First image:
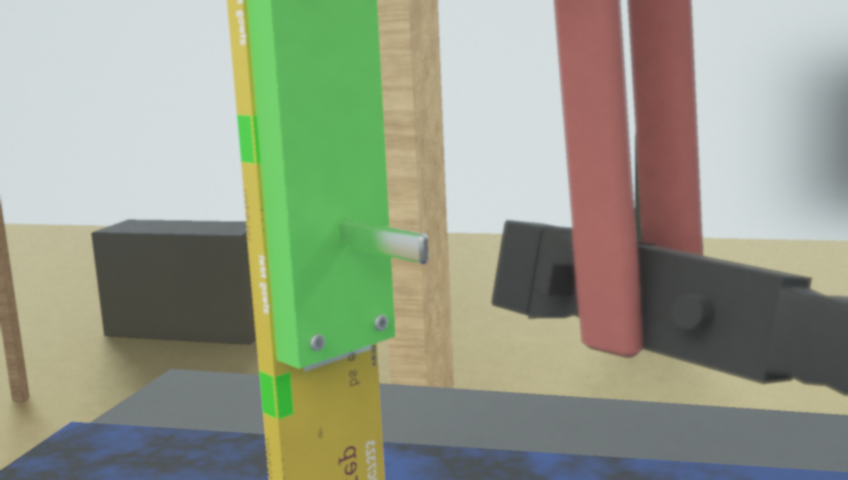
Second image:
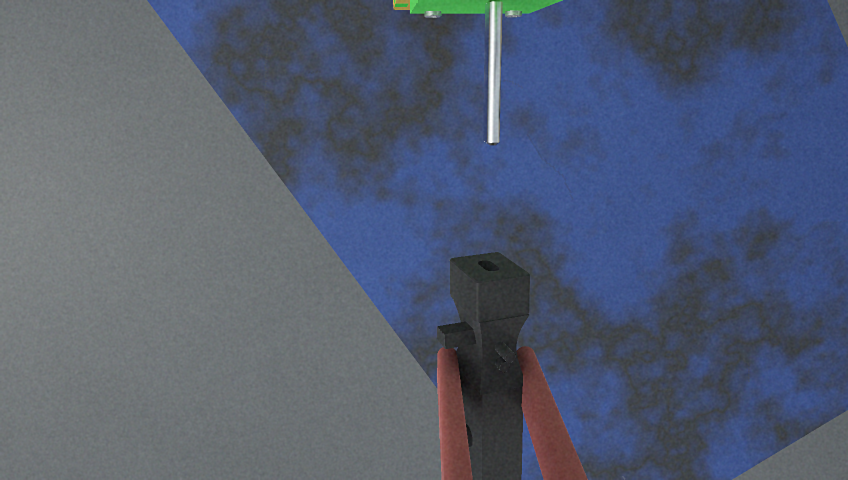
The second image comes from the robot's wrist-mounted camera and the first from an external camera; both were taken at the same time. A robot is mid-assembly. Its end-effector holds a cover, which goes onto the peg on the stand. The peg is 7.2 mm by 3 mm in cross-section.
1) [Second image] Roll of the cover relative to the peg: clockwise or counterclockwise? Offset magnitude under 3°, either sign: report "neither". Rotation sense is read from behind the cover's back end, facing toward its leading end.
clockwise
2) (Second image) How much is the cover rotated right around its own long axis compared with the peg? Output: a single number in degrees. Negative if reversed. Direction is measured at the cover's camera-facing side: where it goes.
13.7
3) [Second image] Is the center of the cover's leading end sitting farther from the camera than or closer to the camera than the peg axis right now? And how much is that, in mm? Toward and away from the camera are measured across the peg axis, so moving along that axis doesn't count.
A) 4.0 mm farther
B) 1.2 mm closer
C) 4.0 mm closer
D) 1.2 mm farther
B
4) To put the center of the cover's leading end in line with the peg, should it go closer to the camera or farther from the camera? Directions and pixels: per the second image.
farther
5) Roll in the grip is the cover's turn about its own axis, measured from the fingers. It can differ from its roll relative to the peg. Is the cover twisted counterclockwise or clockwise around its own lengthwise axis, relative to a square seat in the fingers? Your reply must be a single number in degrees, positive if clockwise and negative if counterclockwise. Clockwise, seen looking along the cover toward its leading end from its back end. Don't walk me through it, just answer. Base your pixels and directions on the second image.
18.3
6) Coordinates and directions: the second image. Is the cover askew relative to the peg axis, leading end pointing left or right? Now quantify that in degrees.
left, 0.7°
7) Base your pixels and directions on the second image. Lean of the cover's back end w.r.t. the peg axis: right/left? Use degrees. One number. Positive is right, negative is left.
0.7
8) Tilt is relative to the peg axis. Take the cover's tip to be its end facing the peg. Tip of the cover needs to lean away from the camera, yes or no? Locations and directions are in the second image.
Yes
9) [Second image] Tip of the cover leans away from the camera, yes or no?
No
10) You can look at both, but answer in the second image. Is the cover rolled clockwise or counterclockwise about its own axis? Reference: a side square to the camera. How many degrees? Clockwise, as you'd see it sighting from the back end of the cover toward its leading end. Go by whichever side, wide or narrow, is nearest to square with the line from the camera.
clockwise, 24.0°
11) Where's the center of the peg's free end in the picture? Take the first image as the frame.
(425, 249)
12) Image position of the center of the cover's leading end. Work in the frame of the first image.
(517, 263)
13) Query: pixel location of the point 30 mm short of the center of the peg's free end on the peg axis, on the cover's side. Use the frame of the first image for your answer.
(524, 269)
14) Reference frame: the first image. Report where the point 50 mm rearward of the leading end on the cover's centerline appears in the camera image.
(739, 318)
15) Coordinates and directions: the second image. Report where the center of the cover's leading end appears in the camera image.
(488, 265)
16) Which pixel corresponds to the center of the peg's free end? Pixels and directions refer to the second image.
(491, 144)
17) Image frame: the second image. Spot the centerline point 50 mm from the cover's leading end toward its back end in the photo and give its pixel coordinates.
(487, 445)
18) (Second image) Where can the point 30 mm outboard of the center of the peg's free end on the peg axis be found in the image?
(488, 269)
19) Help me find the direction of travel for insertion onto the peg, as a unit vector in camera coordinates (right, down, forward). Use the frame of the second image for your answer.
[-0.01, -0.97, -0.26]
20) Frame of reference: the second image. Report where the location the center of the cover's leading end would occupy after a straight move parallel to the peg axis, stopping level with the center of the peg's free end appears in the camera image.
(490, 144)
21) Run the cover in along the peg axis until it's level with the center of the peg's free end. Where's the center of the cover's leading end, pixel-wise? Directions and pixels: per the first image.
(424, 244)
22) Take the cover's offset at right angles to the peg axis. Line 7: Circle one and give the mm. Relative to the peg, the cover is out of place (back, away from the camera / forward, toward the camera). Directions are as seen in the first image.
Forward, toward the camera, 0.7 mm
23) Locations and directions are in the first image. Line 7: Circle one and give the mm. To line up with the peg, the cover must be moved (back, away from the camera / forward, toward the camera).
Back, away from the camera, 0.7 mm
